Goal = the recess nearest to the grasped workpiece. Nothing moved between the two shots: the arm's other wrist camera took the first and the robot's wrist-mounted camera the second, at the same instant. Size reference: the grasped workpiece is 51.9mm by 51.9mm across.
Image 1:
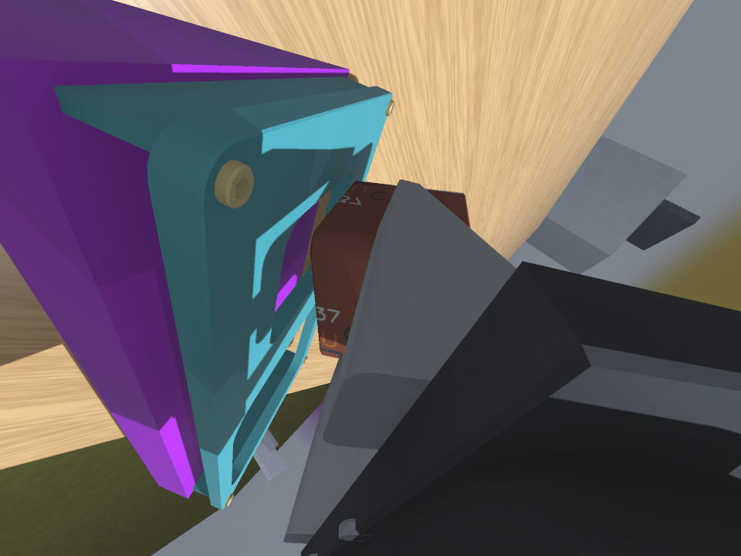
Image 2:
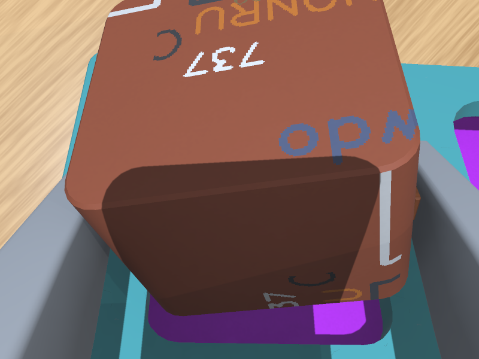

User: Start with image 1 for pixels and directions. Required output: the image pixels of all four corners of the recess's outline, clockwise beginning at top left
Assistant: [288, 226], [356, 166], [324, 269], [267, 352]
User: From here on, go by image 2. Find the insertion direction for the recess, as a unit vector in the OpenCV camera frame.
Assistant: [-0.07, 0.56, 0.82]
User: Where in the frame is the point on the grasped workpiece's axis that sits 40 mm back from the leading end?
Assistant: [234, 71]
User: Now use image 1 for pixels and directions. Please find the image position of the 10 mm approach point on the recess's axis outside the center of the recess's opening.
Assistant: [337, 267]
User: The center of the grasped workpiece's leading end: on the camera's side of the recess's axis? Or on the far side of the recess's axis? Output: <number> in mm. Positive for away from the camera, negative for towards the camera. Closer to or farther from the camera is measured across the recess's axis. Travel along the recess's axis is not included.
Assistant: 2
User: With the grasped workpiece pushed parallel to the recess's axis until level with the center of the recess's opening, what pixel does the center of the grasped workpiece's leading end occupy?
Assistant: [315, 254]
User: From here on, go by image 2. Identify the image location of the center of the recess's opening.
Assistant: [267, 229]
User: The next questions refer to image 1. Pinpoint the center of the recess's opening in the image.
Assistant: [313, 256]
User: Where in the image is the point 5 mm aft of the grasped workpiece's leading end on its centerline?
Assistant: [352, 267]
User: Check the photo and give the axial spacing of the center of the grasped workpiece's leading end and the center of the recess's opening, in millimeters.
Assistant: 10 mm
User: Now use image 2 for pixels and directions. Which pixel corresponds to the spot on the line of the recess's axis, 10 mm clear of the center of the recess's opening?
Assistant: [272, 208]
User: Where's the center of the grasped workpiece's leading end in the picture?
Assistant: [273, 201]
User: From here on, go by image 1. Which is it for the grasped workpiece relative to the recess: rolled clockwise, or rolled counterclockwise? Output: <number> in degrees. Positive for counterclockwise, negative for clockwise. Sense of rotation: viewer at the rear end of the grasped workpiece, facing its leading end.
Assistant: 0
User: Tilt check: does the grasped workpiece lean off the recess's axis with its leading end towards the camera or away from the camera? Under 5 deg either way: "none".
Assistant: Away
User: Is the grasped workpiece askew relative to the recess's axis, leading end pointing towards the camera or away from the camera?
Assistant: Away
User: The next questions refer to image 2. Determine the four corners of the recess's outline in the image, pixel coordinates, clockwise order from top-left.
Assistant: [162, 137], [362, 145], [398, 345], [142, 341]
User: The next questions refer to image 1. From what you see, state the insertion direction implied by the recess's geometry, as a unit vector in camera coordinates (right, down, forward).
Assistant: [-0.91, -0.41, -0.01]
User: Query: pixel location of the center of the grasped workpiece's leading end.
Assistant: [339, 265]
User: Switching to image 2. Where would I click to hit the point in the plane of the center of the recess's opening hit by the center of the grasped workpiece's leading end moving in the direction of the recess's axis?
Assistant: [268, 223]
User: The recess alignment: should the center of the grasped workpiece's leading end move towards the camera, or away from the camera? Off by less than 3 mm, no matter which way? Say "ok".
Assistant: ok
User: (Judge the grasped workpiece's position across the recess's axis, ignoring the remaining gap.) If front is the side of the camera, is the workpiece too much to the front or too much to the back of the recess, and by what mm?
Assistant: Too much to the back, 2 mm.
